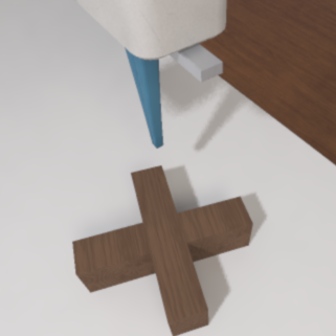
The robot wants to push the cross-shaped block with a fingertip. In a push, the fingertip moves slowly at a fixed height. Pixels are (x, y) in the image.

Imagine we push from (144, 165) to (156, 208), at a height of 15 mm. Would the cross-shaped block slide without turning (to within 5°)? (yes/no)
yes
